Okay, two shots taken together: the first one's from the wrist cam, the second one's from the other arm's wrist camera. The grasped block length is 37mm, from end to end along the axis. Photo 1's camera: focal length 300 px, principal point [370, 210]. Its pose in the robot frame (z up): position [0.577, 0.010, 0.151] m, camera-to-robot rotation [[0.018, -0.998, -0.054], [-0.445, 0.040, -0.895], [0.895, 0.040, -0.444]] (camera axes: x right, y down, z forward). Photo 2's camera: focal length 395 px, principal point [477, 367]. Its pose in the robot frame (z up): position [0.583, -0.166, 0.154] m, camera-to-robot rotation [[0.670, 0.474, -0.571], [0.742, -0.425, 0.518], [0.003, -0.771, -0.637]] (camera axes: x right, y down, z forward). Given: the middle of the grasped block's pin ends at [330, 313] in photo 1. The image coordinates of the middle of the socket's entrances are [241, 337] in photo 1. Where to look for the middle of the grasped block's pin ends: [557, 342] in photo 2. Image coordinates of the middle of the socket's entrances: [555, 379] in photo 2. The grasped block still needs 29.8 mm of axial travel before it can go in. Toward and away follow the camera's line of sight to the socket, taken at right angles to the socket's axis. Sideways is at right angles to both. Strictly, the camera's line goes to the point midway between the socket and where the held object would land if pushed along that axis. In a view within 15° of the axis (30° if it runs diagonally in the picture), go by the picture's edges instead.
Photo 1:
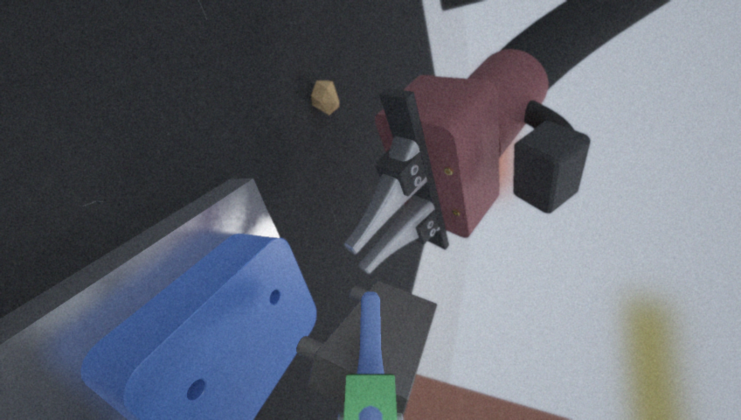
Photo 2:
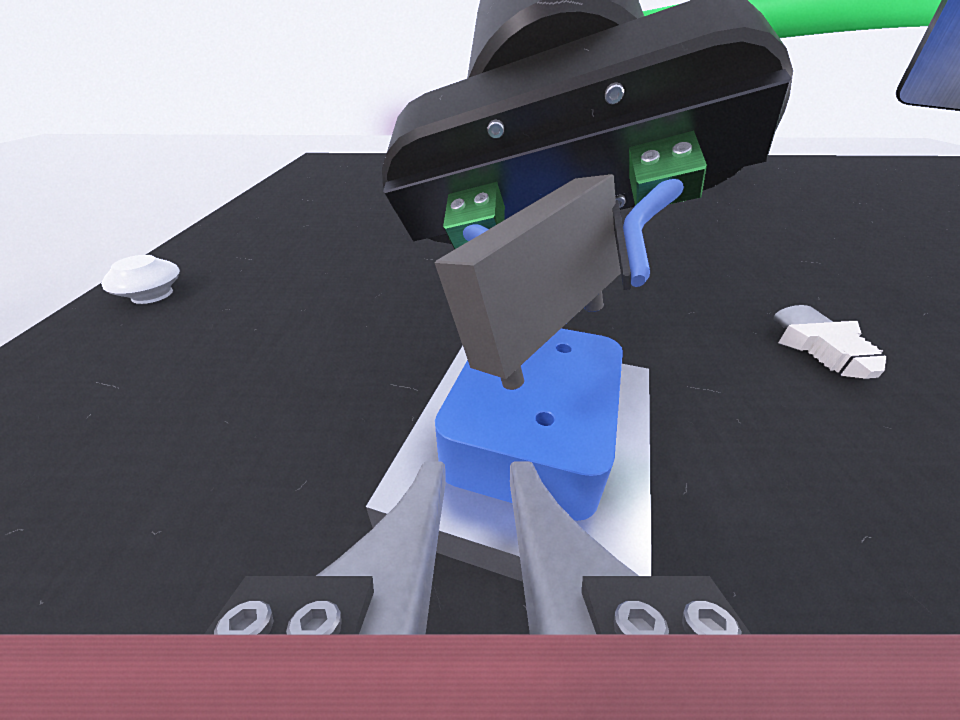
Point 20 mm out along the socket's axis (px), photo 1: [280, 350]
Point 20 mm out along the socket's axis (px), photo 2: [562, 335]
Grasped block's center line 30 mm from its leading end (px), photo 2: [539, 242]
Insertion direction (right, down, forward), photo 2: [0.00, 0.77, 0.64]
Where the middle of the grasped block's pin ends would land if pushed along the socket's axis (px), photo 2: [545, 414]
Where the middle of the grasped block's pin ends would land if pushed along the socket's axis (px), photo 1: [272, 300]
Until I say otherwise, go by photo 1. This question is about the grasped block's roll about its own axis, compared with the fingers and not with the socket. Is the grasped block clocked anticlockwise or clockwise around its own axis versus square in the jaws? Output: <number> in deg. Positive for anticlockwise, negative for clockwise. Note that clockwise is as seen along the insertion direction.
-32
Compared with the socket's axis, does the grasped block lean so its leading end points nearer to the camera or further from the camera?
Nearer
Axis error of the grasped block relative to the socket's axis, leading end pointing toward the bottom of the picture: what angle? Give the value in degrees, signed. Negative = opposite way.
-8
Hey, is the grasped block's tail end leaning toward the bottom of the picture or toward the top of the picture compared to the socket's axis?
Down
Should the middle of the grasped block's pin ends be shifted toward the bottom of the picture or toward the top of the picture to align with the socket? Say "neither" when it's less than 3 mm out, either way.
Down
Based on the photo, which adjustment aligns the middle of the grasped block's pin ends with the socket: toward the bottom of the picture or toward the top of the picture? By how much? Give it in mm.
Down, 16.5 mm
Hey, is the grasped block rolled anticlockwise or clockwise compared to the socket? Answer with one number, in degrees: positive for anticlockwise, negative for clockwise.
-24
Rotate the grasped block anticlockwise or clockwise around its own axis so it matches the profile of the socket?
Anticlockwise
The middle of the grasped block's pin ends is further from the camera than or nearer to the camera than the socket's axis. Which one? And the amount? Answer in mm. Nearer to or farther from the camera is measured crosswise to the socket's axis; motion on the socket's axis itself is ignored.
Further, 9.5 mm
